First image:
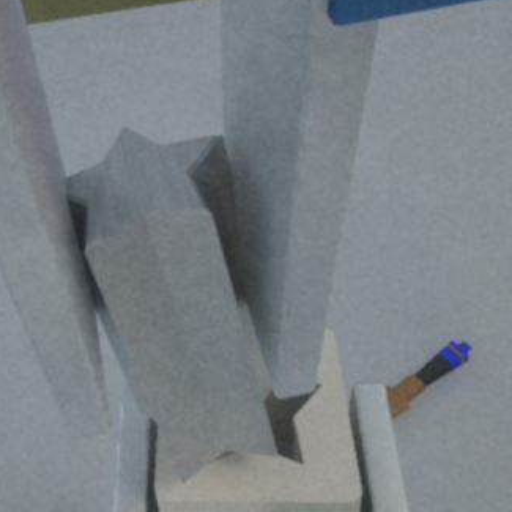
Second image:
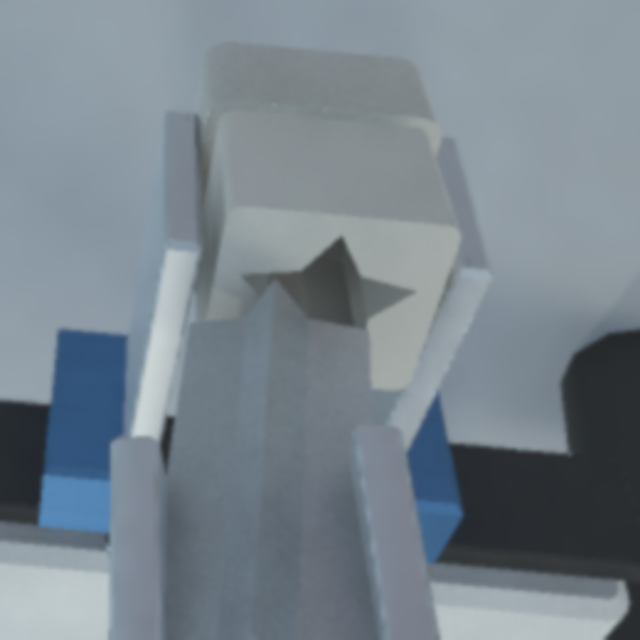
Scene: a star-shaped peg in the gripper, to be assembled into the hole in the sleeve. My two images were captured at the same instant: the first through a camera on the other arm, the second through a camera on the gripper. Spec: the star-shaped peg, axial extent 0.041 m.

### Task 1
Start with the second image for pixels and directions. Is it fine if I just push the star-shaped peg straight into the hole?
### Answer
Not yet. Tilt the star-shaped peg's back end 7° right and 2° to the far side, pivoting on its leading end. Roll it 12° clockwise, as seen from its back end. Shift the star-shaped peg 5.5 mm right and 2.1 mm to the near side. Then slide it straight in.
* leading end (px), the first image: (215, 413)
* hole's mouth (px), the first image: (251, 405)
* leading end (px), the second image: (279, 344)
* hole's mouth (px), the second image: (322, 303)
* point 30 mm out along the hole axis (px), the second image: (363, 544)
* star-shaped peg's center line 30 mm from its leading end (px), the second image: (264, 589)
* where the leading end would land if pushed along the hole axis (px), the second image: (276, 321)
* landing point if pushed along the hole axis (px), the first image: (217, 428)

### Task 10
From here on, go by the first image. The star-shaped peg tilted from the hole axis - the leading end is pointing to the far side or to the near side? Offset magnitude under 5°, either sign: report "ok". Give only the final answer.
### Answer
ok
